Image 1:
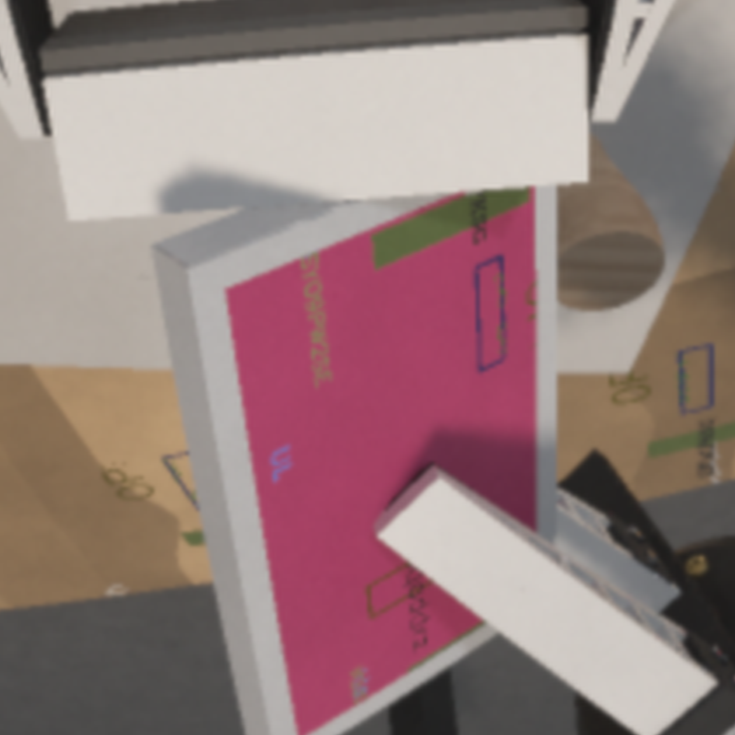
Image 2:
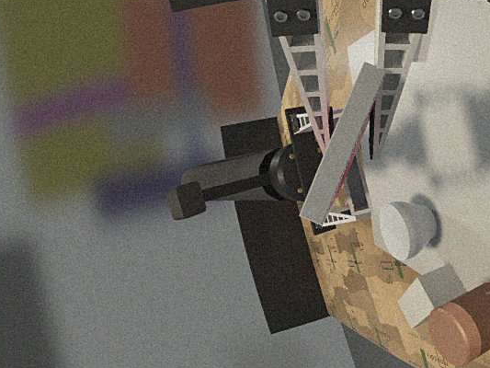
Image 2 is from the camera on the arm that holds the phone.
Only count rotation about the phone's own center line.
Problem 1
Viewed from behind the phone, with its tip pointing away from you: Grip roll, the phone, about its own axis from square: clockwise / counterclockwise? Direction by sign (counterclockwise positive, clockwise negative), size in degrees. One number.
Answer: -24
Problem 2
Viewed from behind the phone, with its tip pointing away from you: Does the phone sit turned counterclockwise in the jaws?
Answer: No
